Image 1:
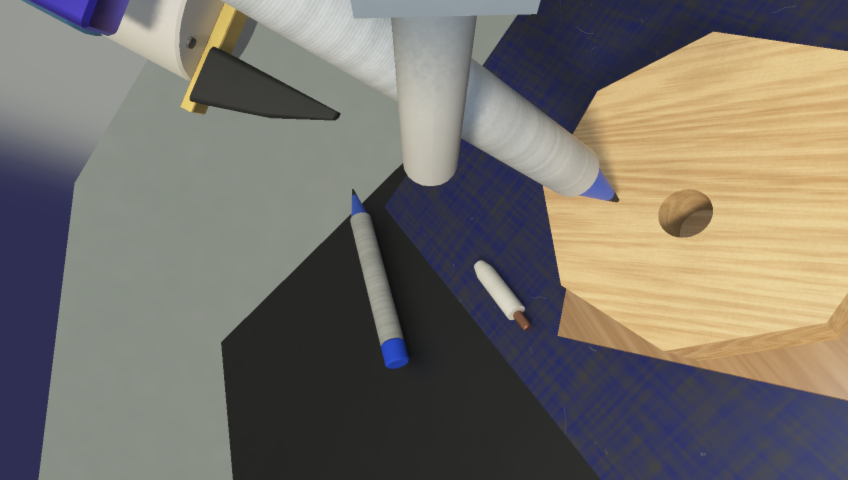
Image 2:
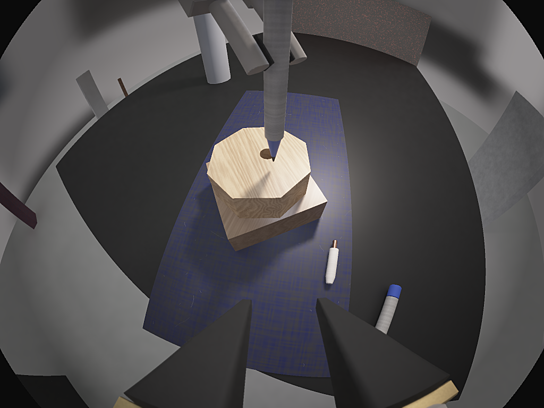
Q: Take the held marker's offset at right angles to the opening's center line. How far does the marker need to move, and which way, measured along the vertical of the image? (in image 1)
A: 7 mm toward the bottom
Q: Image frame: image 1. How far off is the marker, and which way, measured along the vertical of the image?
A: 7 mm toward the top
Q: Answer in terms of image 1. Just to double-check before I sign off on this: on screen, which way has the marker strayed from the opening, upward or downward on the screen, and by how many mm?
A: Upward, 7 mm
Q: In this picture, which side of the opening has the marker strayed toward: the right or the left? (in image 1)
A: It has strayed toward the left.
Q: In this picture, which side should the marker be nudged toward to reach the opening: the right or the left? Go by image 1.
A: It should be nudged toward the right.
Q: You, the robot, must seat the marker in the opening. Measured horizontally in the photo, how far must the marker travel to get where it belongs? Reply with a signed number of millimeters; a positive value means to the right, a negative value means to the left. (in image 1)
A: +17 mm
